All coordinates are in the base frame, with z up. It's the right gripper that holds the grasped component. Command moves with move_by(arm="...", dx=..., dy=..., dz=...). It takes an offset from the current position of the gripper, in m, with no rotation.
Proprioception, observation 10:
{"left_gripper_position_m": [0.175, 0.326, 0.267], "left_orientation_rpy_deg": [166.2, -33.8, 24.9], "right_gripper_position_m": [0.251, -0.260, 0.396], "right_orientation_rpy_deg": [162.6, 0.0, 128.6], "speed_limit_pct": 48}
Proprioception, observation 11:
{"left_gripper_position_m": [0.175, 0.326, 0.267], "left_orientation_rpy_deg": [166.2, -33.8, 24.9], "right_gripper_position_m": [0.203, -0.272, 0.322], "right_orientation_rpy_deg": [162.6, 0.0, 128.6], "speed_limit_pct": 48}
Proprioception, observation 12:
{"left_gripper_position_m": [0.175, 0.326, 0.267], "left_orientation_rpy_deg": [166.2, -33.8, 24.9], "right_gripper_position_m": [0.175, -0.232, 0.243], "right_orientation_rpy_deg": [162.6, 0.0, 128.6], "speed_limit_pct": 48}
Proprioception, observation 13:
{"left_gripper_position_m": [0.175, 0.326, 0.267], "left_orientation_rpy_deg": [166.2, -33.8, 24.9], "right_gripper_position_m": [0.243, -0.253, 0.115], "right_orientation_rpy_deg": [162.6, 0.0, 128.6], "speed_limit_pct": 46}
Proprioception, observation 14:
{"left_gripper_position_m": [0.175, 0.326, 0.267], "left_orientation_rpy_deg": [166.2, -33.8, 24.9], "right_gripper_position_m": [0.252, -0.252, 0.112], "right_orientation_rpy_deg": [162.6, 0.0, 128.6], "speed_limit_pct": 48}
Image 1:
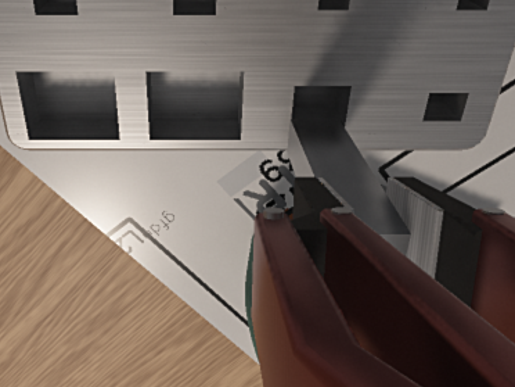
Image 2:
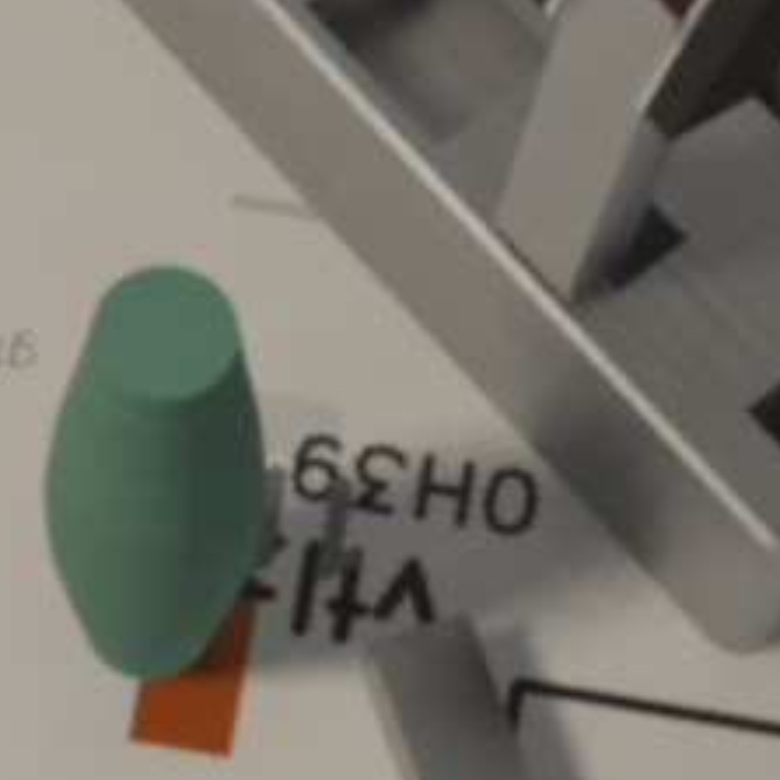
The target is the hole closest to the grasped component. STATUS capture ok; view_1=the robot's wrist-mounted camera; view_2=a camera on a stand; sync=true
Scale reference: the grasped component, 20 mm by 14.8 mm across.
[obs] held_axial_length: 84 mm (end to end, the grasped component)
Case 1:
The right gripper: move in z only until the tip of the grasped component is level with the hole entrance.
move_by(arm="right", dx=0.000, dy=0.000, dz=-0.003)
